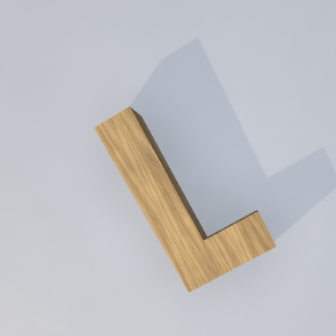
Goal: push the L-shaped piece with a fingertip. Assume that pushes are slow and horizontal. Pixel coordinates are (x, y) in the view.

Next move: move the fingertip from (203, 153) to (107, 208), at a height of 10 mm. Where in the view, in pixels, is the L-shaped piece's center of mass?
(184, 214)

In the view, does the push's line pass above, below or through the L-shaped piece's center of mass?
Above it

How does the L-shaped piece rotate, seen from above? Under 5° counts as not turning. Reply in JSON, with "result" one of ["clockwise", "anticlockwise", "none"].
{"result": "anticlockwise"}
